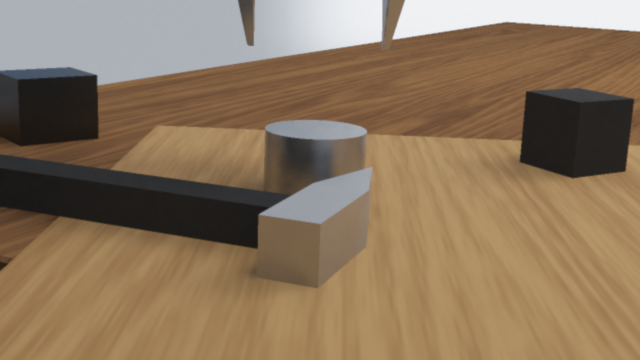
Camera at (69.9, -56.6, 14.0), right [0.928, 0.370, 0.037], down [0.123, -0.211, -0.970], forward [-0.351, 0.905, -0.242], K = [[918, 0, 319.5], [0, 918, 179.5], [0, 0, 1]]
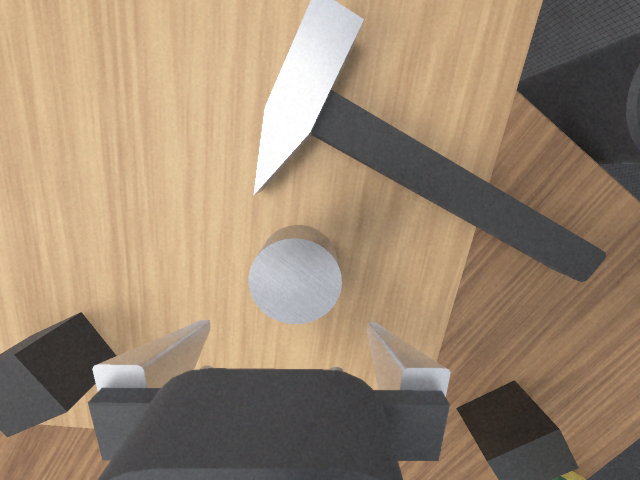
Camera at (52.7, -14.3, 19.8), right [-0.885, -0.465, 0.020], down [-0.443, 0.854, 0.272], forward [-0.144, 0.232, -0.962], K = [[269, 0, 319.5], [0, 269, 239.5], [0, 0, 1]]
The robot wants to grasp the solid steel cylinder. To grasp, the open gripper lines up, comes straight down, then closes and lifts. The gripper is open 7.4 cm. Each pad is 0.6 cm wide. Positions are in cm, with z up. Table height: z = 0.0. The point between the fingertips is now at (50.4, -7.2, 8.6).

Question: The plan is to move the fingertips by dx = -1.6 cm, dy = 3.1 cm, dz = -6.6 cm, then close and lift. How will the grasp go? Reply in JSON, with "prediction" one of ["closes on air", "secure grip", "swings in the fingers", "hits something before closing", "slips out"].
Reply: {"prediction": "slips out"}
